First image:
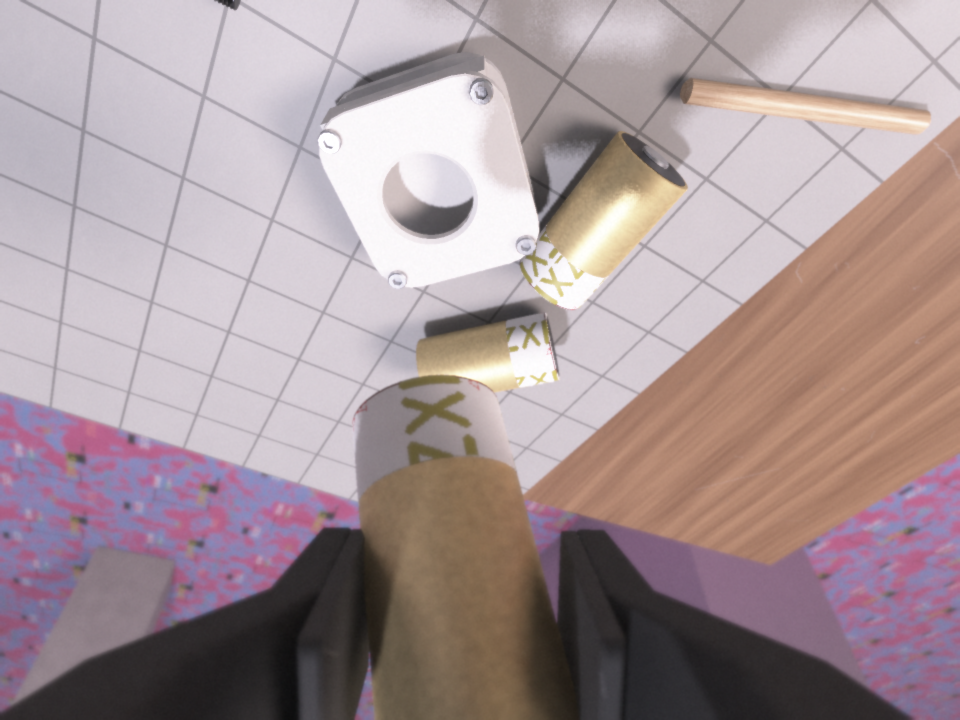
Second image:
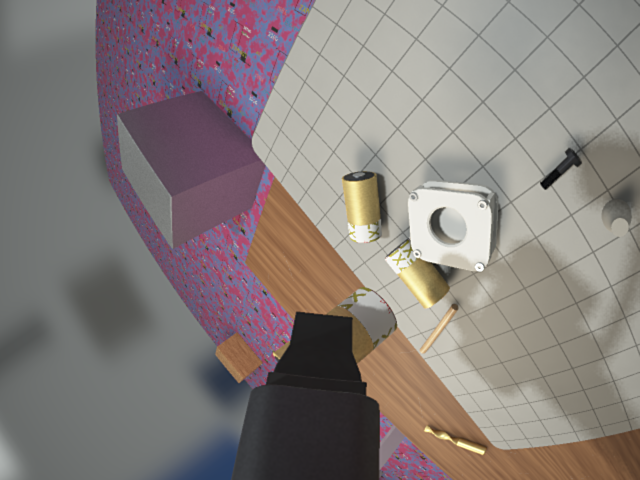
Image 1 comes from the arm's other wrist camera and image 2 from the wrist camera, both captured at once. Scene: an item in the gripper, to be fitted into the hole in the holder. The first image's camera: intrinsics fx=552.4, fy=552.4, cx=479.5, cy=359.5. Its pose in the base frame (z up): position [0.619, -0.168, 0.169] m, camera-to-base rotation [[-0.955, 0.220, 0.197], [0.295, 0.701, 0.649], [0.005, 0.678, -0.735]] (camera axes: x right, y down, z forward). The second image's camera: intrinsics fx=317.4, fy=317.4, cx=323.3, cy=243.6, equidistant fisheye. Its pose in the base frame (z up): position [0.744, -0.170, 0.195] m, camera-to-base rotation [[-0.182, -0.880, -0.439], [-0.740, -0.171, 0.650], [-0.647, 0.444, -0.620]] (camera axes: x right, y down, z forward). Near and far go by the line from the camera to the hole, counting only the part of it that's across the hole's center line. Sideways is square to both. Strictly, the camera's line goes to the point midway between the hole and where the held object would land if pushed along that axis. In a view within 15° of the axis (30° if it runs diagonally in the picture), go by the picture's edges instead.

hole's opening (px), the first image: (427, 200)
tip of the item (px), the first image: (426, 416)
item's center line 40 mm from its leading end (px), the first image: (469, 666)
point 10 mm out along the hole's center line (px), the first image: (425, 217)
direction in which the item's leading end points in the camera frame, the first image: [-0.20, -0.78, 0.59]
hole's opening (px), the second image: (446, 227)
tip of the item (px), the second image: (377, 309)
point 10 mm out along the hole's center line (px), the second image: (441, 233)
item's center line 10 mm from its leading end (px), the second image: (361, 322)
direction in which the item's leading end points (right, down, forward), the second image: [0.77, -0.51, 0.39]
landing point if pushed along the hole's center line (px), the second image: (445, 234)
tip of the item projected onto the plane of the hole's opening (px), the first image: (445, 199)

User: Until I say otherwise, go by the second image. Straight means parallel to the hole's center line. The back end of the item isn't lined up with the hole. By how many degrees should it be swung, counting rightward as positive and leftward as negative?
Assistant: +5.7°

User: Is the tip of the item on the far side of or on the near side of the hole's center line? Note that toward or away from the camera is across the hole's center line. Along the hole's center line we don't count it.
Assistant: far side

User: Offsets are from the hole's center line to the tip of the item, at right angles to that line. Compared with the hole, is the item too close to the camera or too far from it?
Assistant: Too far

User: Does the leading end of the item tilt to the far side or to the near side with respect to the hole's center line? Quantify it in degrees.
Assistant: near side, 14.2 deg

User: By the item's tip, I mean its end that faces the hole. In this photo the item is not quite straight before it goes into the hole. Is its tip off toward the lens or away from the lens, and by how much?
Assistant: Toward the lens, 14.2°

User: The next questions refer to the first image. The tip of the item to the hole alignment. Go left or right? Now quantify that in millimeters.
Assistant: left, 5 mm

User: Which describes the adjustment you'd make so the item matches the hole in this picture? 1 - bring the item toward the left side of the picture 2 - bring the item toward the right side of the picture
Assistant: 1
